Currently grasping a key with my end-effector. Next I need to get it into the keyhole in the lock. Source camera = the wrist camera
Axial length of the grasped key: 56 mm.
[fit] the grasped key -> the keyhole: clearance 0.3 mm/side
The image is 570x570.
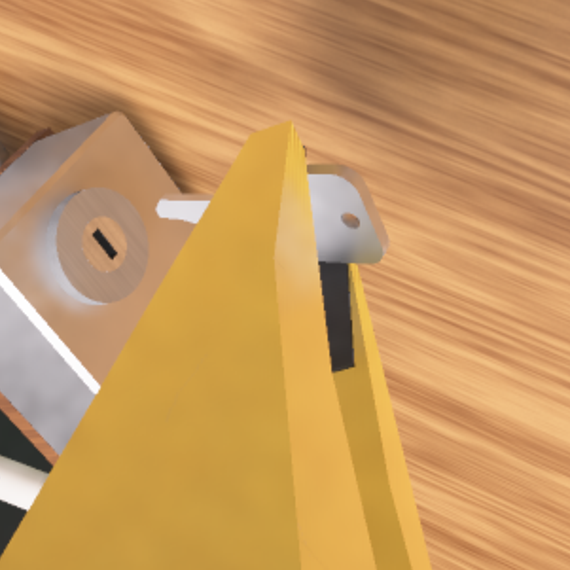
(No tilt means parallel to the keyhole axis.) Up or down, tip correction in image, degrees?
Down 12°
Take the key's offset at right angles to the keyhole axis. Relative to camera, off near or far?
Near
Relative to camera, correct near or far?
Far
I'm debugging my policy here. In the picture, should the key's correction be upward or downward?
Downward
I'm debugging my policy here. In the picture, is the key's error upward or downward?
Upward
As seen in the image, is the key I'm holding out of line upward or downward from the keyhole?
upward
